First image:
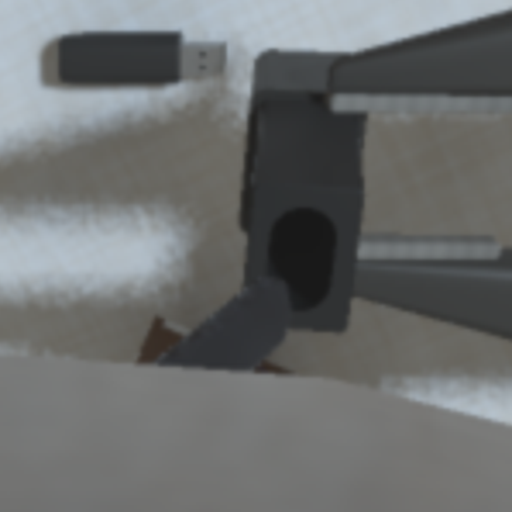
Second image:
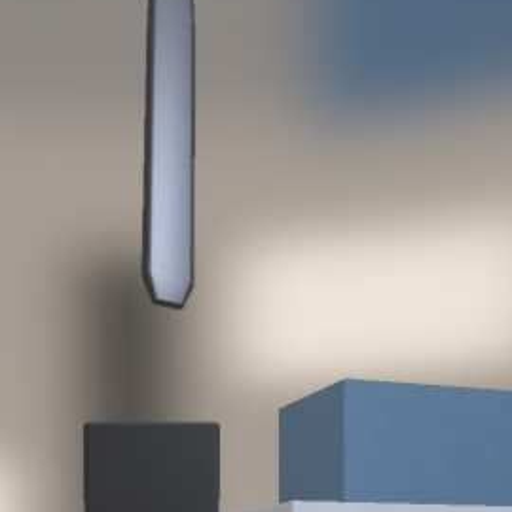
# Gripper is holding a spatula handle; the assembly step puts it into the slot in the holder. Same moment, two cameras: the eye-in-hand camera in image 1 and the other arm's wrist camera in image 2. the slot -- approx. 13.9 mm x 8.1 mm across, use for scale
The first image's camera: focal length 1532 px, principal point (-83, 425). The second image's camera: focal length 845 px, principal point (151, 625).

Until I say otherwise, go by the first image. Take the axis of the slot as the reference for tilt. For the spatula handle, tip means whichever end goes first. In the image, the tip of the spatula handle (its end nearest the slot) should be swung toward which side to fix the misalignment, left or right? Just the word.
left
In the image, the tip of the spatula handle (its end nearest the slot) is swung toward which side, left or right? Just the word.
right
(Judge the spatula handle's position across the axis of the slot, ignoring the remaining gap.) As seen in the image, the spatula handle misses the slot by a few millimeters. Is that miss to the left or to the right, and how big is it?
To the left, 1.9 mm
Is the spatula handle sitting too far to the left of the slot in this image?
Yes
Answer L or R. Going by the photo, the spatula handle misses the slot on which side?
L
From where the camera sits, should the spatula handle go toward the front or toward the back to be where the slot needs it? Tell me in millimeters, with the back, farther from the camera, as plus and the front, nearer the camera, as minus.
+2.6 mm
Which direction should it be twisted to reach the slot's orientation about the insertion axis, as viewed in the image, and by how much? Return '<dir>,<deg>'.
clockwise,18
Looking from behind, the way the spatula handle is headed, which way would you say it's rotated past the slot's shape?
Counterclockwise.
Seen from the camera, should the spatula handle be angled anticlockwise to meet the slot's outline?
No
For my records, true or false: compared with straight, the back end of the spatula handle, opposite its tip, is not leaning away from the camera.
True
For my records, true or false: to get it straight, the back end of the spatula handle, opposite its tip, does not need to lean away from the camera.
False
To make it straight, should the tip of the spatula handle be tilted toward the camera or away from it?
The tip should be tilted 3° toward the camera.
